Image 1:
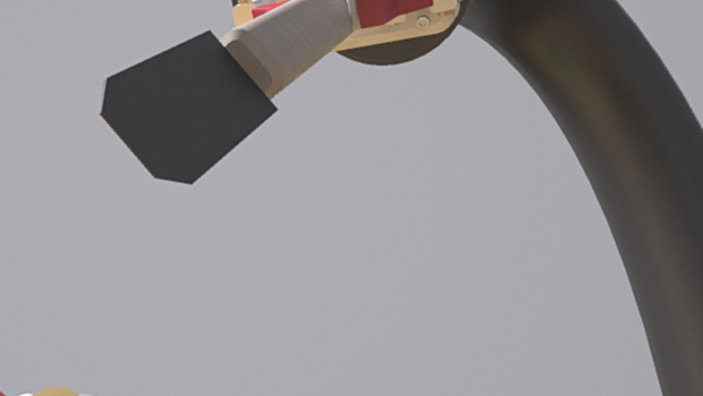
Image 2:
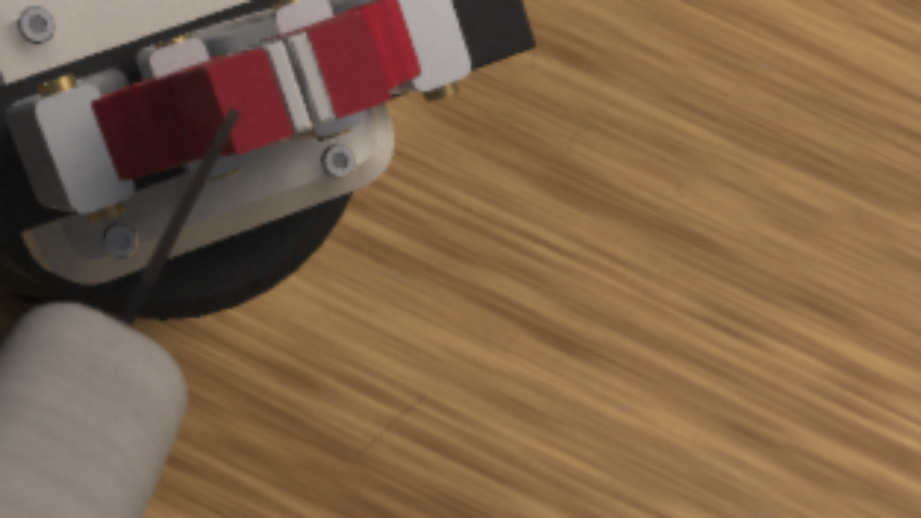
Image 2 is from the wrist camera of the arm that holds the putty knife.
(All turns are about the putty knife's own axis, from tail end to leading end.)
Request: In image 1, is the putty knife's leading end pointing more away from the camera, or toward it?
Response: toward
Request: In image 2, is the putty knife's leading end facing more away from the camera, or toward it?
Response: away
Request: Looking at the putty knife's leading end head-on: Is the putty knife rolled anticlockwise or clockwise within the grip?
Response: anticlockwise
